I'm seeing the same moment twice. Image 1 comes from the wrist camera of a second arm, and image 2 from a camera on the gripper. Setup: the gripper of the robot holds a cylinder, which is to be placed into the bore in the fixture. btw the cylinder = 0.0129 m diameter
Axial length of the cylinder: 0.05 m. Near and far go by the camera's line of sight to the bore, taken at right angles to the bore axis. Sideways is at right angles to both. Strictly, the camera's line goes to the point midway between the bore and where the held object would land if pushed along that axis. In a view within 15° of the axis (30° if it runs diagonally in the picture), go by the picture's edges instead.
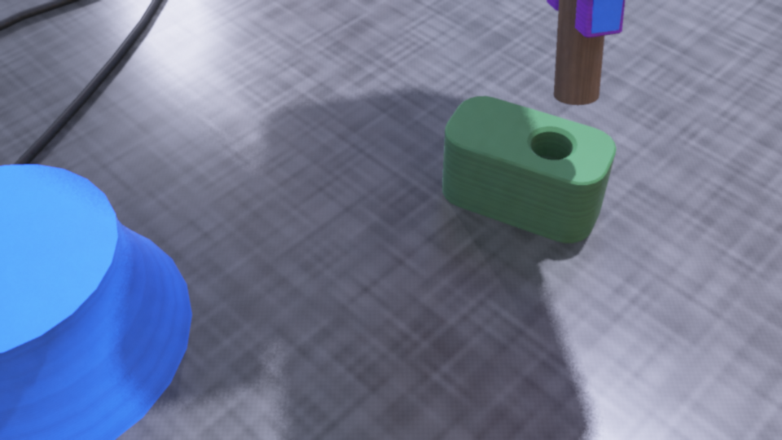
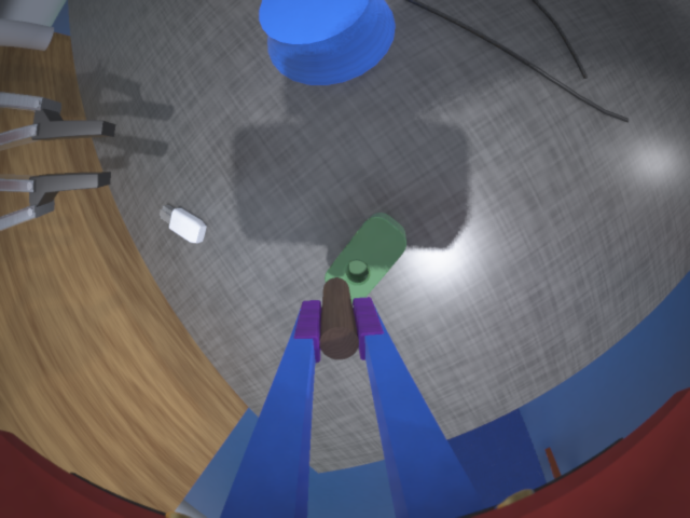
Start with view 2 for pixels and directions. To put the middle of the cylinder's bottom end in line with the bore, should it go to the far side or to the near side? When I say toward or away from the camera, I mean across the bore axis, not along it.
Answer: near side
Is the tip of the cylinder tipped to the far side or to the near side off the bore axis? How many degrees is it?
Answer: 7.0° to the far side
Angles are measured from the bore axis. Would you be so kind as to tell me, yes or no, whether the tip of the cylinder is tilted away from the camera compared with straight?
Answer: Yes
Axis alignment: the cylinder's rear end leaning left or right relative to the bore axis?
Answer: right
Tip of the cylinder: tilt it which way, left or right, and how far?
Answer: 12.2° to the right
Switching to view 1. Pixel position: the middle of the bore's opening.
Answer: (552, 142)
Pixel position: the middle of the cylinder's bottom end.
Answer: (576, 95)
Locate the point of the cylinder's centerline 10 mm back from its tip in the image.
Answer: (578, 62)
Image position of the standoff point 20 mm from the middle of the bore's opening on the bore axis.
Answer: (561, 93)
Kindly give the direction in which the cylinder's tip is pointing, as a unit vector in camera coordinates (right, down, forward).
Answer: [0.06, 0.83, 0.56]
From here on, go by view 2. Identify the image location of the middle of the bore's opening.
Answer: (356, 272)
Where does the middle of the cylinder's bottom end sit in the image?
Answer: (336, 289)
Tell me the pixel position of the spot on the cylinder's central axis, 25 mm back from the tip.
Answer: (337, 311)
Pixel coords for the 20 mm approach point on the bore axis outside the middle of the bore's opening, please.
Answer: (350, 284)
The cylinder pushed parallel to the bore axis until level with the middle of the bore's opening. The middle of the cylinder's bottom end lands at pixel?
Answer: (345, 275)
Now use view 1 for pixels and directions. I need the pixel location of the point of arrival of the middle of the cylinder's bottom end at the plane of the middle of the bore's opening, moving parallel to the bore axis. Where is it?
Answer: (564, 155)
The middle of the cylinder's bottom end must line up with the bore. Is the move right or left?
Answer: left
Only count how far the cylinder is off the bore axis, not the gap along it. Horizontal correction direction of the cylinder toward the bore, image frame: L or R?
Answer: L
